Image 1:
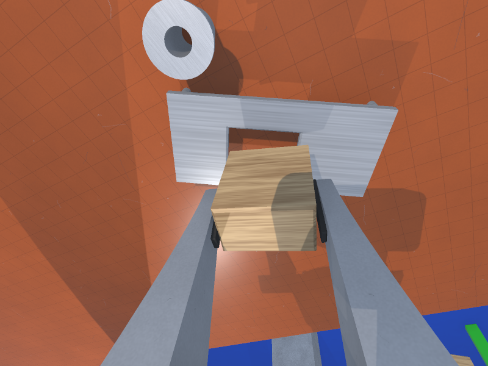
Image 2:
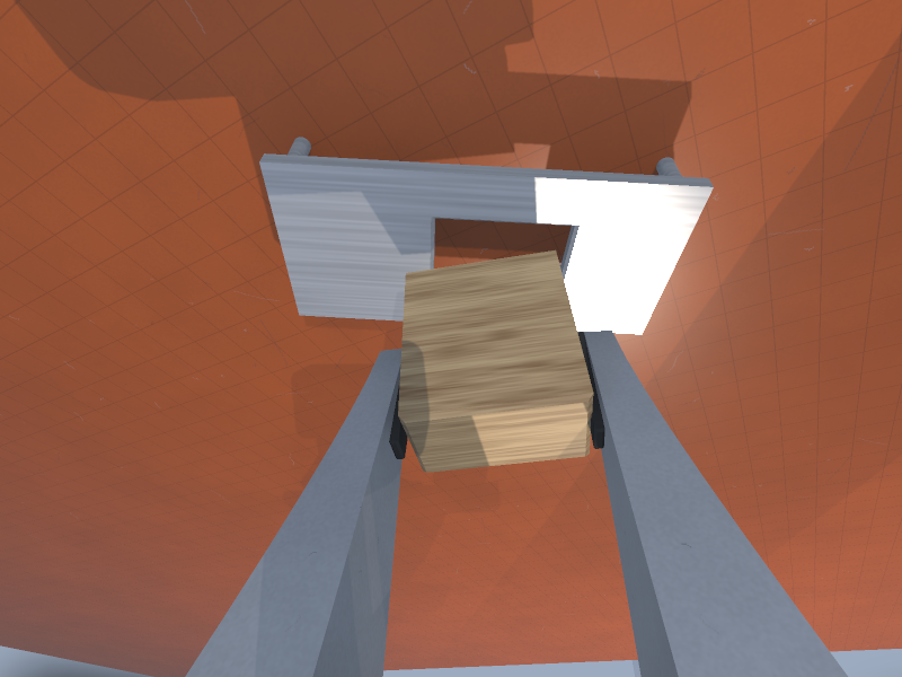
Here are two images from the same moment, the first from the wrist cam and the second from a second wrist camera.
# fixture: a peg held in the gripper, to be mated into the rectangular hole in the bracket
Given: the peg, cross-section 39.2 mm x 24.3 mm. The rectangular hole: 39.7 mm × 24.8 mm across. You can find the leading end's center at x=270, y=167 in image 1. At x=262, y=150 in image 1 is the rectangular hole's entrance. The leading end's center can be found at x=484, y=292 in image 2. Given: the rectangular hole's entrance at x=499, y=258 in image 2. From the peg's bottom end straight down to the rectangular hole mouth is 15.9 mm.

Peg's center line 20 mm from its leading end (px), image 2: x=490, y=346
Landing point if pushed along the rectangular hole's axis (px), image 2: x=484, y=256
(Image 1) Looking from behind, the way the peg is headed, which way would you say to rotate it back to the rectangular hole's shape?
Clockwise.
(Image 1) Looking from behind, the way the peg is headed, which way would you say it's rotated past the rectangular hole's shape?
Counterclockwise.
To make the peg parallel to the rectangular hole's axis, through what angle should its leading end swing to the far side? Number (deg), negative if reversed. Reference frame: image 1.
0
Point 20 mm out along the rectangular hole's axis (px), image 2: x=501, y=305
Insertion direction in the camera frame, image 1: [0.07, -0.60, 0.80]
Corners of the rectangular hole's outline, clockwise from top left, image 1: x=228, y=128, x=300, y=133, x=293, y=171, x=227, y=166
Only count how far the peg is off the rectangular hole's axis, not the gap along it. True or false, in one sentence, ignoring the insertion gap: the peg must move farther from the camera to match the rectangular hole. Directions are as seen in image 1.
False, it must not move farther from the camera.
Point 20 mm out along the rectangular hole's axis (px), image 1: x=261, y=170
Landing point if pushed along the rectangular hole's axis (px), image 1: x=270, y=152
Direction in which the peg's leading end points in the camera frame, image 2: [-0.02, -0.75, 0.67]
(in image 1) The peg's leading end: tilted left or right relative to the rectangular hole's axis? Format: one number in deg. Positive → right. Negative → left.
4
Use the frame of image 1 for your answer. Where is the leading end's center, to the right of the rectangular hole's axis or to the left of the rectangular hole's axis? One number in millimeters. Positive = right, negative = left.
4.6
